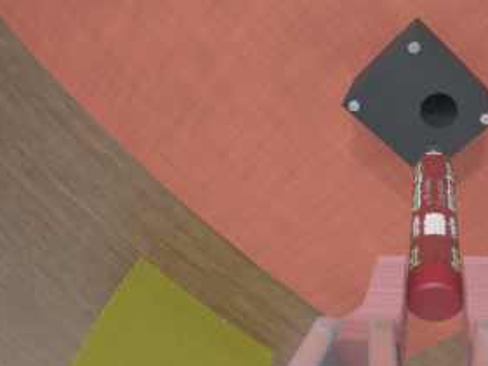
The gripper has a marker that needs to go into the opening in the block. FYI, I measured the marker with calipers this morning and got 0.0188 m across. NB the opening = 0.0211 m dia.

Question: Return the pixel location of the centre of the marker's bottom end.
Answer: [433, 142]
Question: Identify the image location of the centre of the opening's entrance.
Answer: [438, 110]
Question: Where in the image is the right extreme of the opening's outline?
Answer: [458, 110]
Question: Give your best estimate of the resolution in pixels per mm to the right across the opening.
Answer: 1.8
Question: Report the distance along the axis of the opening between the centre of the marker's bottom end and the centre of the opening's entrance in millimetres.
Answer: Can't tell exactly from this far: roughly 0 to 22 mm. A closer look would help.
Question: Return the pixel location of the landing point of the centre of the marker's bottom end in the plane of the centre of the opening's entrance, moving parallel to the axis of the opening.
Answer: [433, 133]
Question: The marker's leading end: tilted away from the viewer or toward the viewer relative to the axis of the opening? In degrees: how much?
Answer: 0.0°
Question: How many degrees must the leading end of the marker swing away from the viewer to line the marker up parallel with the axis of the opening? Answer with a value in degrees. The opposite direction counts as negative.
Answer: 0.0
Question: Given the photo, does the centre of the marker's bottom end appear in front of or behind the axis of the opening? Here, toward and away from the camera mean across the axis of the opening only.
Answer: behind
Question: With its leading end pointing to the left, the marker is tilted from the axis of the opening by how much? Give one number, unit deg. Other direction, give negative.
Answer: 0.0
